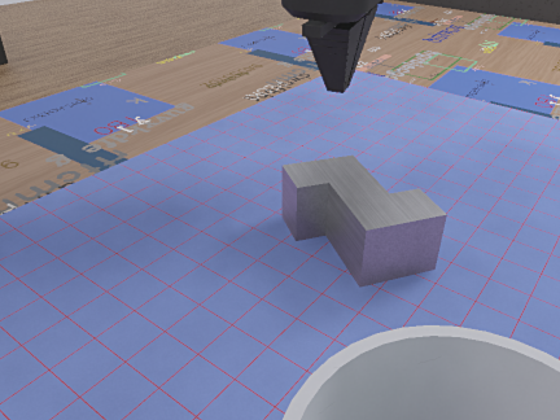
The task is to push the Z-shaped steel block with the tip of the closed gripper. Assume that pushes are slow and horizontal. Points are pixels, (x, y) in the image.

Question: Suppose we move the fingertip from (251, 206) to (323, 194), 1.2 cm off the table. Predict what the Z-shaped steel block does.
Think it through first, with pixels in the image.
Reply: In the image, it goes mostly right.
The center of mass is at (355, 215). Projected to the push's height, it's at (355, 224).
The push's line passes above the center of mass.
Pushing right, above the center of mass, turns it clockwise.
Answer: It slides, and turns clockwise by about 35° (seen from above).
